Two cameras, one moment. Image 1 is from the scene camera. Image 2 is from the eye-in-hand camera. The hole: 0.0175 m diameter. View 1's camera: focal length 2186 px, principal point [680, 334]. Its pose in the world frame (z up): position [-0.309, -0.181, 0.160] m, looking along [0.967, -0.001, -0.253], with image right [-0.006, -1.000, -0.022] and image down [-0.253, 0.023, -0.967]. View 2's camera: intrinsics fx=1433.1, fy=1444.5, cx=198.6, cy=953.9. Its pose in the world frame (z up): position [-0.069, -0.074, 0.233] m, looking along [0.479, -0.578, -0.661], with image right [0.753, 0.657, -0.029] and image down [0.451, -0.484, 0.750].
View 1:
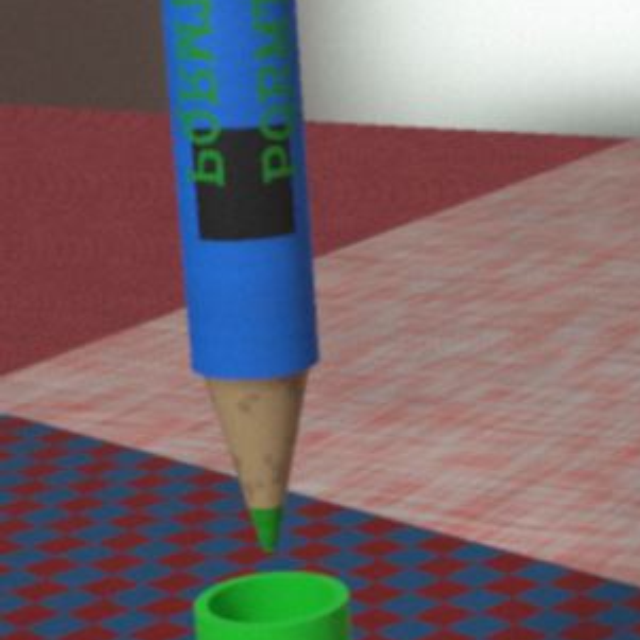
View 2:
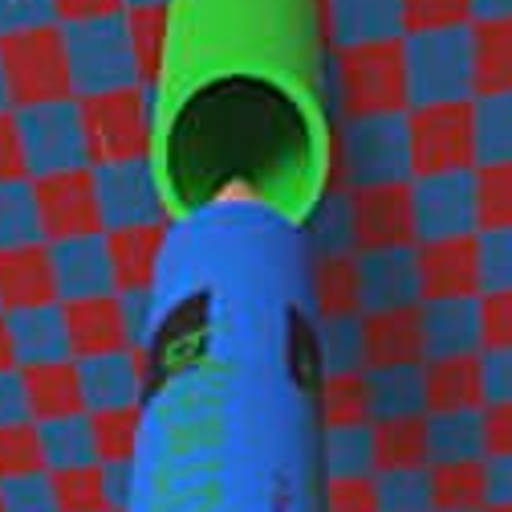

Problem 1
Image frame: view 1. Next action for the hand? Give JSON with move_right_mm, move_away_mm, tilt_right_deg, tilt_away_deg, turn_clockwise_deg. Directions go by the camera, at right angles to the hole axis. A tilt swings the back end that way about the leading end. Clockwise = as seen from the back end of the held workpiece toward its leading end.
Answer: {"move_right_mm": -0.2, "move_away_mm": -0.1, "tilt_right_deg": 0, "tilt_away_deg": 0, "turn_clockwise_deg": 0}
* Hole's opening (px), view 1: [271, 599]
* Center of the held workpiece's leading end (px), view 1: [269, 548]
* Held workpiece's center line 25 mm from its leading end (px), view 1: [256, 373]
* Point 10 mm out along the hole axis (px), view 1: [266, 530]
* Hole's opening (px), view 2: [239, 157]
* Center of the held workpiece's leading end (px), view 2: [238, 184]
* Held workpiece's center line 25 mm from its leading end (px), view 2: [235, 280]
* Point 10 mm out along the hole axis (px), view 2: [238, 191]
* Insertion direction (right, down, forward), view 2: [0.03, -0.75, 0.66]
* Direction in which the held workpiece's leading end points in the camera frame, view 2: [0.03, -0.75, 0.66]
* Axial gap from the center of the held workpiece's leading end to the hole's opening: 7.4 mm
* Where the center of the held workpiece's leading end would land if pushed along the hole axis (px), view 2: [239, 159]
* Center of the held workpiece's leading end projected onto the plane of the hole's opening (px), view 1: [273, 598]
